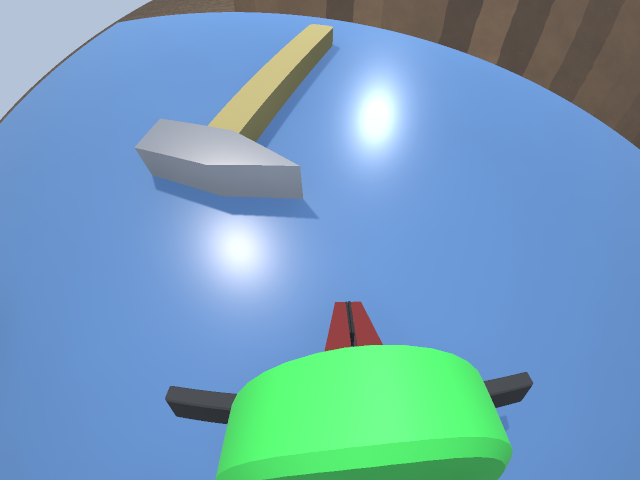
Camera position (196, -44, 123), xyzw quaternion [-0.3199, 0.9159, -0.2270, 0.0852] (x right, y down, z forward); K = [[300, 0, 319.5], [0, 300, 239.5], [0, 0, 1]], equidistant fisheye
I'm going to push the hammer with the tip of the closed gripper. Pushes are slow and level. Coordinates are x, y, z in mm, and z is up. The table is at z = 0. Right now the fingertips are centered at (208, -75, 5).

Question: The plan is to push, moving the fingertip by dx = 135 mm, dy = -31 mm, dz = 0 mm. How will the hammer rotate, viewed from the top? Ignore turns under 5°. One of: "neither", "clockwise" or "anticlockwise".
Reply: anticlockwise
